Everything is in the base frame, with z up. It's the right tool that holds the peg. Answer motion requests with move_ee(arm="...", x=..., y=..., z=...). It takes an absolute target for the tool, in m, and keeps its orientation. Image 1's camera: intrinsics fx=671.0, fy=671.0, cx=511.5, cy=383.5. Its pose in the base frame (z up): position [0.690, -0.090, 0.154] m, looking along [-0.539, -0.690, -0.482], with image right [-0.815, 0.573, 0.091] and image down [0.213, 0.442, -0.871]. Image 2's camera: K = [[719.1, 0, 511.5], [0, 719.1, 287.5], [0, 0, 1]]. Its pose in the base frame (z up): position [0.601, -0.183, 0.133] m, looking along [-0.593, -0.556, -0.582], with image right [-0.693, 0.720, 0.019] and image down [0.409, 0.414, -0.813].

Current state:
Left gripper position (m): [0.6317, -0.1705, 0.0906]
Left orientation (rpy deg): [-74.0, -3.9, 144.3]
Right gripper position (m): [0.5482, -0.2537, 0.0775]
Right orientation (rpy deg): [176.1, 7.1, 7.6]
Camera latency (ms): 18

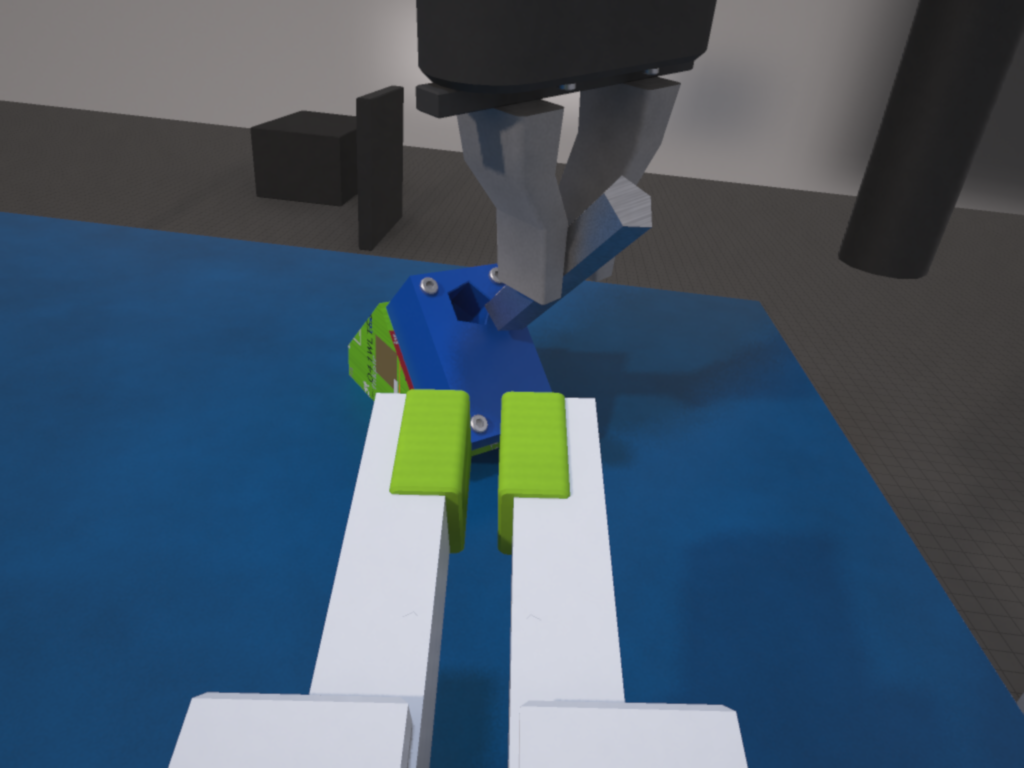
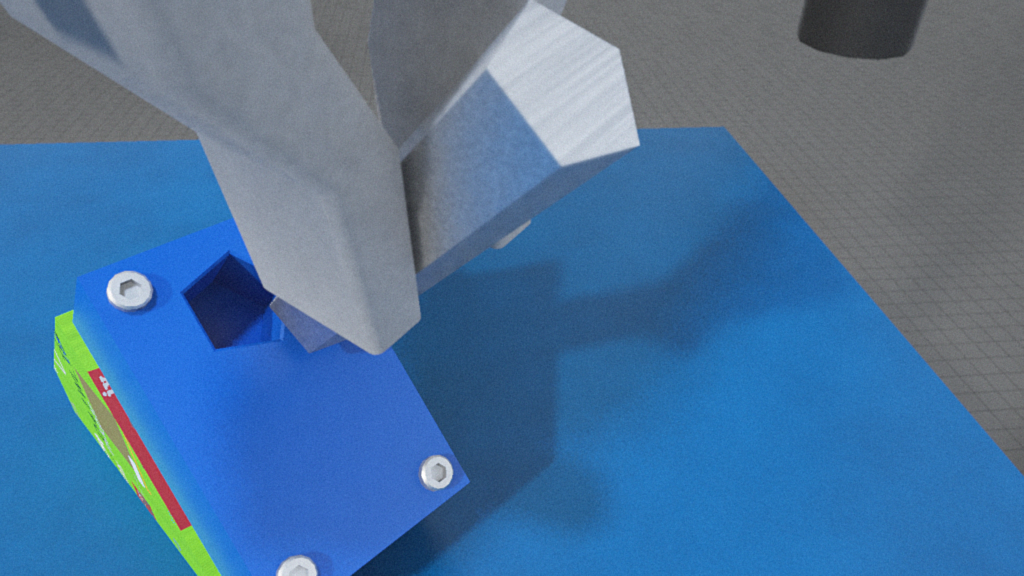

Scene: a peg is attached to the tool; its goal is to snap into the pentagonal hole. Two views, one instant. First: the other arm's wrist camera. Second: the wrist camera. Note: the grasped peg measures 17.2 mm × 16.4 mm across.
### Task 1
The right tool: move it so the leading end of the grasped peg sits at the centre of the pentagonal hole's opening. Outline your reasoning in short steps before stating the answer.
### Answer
Now at [0.5482, -0.2537, 0.0775]
Move by [0.0106, -0.0085, 0.0019]
x: 0.5482 + 0.0106 = 0.5588
y: -0.2537 - 0.0085 = -0.2622
z: 0.0775 + 0.0019 = 0.0794
Final answer: move_ee(arm="right", x=0.5588, y=-0.2622, z=0.0794)
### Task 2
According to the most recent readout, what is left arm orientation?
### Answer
[-74.0, -3.9, 144.3]
